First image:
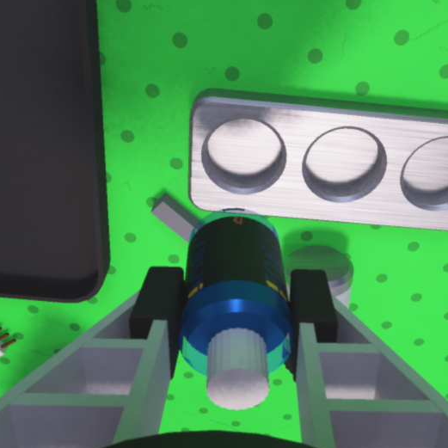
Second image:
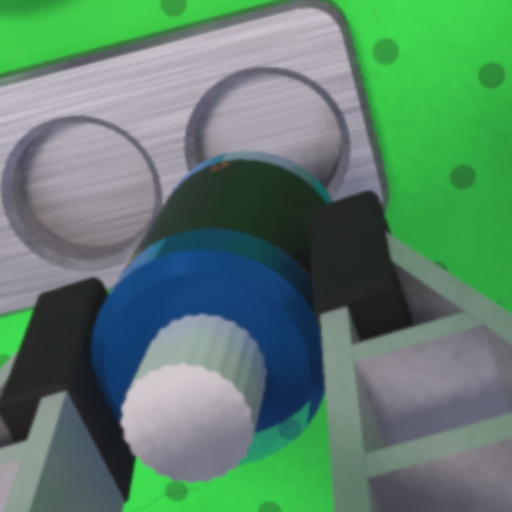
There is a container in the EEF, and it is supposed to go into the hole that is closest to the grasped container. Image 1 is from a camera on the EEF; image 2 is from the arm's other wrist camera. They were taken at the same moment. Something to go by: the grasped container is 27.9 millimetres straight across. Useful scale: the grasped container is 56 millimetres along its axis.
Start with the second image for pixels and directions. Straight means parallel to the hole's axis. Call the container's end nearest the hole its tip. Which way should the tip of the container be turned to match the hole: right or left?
Left

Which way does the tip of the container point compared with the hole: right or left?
Right

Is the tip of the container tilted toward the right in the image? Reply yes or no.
yes

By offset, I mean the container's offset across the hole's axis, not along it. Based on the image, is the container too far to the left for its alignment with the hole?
No

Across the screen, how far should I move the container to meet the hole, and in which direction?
1.0 mm to the left

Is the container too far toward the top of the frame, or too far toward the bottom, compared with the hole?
Too far toward the top

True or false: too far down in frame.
False
